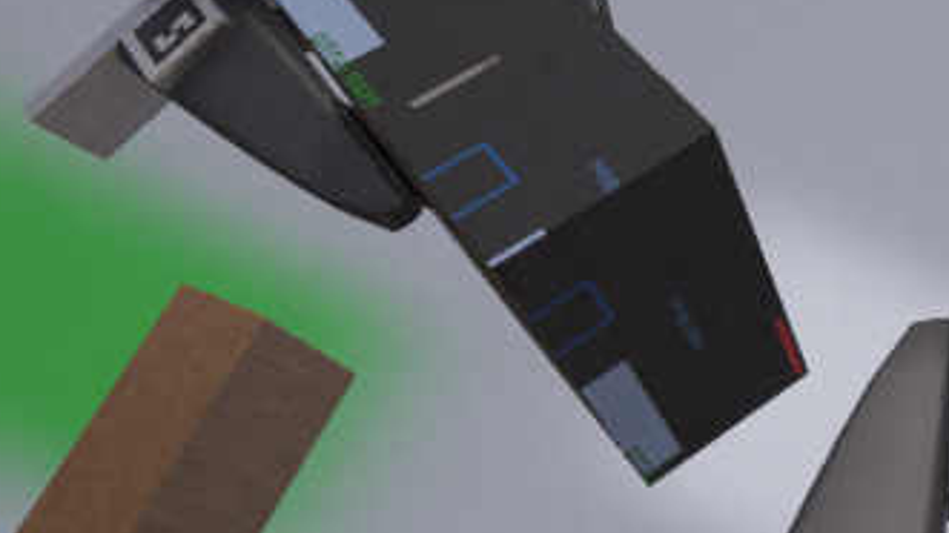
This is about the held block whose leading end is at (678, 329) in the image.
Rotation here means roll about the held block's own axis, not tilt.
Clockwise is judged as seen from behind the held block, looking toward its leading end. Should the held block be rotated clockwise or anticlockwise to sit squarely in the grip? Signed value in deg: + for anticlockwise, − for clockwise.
-16
